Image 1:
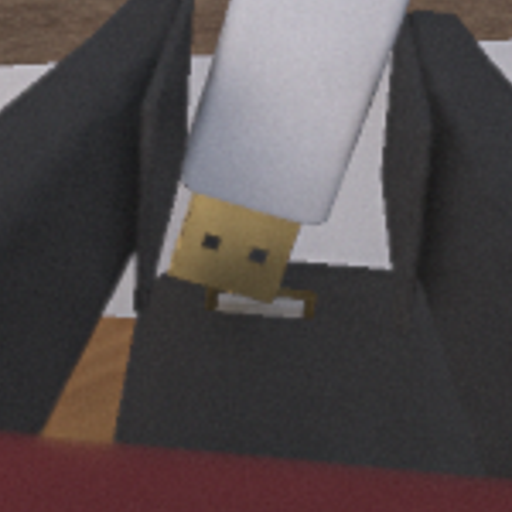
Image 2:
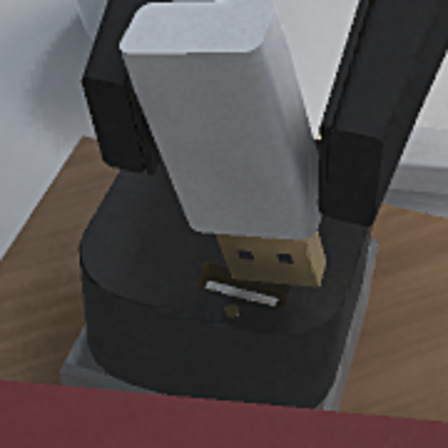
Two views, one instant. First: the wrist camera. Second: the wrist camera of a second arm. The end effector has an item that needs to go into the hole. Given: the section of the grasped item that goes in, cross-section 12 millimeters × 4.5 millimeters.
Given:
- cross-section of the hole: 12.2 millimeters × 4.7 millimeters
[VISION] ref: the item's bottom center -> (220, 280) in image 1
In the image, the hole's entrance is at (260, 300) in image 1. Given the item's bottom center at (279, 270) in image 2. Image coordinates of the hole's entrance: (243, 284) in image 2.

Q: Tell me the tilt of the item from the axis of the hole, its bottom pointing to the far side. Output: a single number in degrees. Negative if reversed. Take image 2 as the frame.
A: 4.9

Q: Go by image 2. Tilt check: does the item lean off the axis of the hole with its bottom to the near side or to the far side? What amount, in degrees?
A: 4.9° to the far side

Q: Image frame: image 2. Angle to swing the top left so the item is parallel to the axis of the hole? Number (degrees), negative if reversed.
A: -15.2

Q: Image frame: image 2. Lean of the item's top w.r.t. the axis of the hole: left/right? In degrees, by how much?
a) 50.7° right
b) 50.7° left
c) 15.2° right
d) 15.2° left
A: d

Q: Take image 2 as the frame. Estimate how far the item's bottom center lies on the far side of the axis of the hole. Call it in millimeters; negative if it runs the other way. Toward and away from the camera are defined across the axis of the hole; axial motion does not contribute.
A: 0
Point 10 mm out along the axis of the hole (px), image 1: (265, 230)
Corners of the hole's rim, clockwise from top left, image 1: (208, 282), (315, 291), (314, 319), (204, 309)
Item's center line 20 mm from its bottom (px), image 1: (274, 126)
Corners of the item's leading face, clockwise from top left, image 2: (241, 253), (327, 261), (319, 288), (231, 280)
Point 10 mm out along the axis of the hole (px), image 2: (246, 231)
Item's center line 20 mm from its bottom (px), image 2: (243, 166)
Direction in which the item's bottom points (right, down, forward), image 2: [0.29, 0.71, 0.65]
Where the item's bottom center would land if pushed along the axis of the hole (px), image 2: (277, 287)
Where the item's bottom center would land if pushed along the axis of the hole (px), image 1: (219, 302)

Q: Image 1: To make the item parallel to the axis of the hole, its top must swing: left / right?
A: Left

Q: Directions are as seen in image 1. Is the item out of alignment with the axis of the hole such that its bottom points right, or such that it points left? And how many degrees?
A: 13.9° left
